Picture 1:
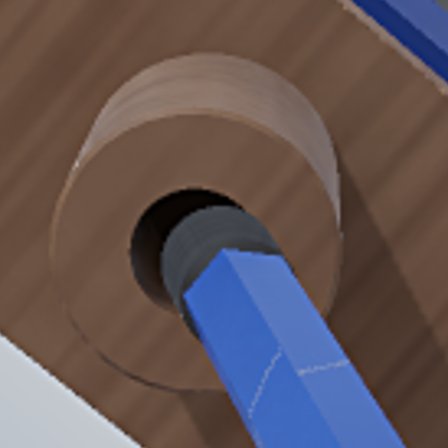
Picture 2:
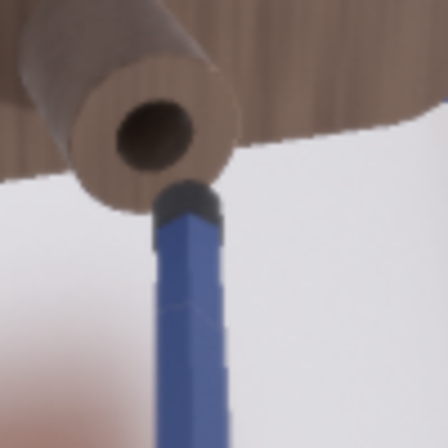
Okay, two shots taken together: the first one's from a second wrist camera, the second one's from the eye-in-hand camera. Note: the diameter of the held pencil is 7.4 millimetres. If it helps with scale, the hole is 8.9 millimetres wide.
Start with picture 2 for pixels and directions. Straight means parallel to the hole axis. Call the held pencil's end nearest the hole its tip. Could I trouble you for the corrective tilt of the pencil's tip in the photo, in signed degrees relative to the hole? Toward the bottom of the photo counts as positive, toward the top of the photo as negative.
+4°
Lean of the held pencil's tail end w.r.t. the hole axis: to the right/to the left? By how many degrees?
left, 14°
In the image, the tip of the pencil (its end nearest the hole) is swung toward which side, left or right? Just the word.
right
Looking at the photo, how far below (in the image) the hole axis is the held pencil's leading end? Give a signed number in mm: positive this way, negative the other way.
2.8
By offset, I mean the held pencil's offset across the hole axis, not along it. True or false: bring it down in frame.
False
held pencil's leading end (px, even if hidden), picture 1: (216, 257)
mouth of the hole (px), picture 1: (195, 253)
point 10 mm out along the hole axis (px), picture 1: (190, 280)
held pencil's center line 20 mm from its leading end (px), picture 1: (278, 362)
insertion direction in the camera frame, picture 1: [-0.08, -0.26, 0.96]
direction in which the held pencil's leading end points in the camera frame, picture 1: [-0.27, -0.38, 0.88]
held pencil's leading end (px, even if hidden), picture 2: (186, 206)
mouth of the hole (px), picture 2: (154, 136)
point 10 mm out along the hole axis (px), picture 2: (177, 169)
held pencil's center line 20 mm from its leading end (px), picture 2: (188, 295)
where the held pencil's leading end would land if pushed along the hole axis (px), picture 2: (155, 159)
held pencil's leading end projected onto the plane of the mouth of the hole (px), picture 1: (222, 221)
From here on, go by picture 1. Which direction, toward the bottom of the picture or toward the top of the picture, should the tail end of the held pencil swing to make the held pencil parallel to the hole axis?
up
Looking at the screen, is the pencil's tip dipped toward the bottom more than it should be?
No
